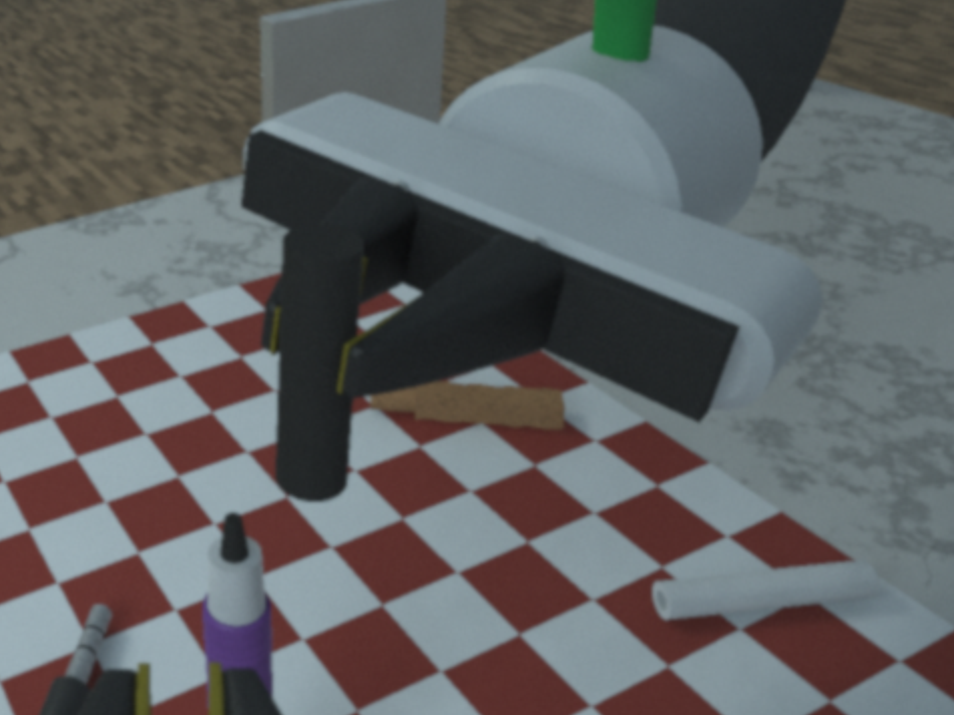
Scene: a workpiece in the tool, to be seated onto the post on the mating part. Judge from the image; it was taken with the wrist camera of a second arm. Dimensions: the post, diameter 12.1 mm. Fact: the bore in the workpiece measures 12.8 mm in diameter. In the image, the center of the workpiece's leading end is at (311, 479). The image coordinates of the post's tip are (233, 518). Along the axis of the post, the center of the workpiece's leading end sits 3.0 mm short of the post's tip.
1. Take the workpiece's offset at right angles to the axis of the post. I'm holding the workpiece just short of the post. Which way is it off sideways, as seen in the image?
Right.
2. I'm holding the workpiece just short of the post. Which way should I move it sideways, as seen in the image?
Left.
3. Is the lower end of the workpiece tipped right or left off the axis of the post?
Left
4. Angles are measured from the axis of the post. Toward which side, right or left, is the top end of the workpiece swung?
right
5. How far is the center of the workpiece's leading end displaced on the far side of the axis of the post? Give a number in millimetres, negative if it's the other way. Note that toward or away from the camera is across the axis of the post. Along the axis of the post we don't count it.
8.4
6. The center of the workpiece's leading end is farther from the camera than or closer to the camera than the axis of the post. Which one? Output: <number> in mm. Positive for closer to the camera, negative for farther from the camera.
-8.4
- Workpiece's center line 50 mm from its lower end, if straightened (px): (310, 263)
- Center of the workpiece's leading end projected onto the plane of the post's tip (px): (311, 490)
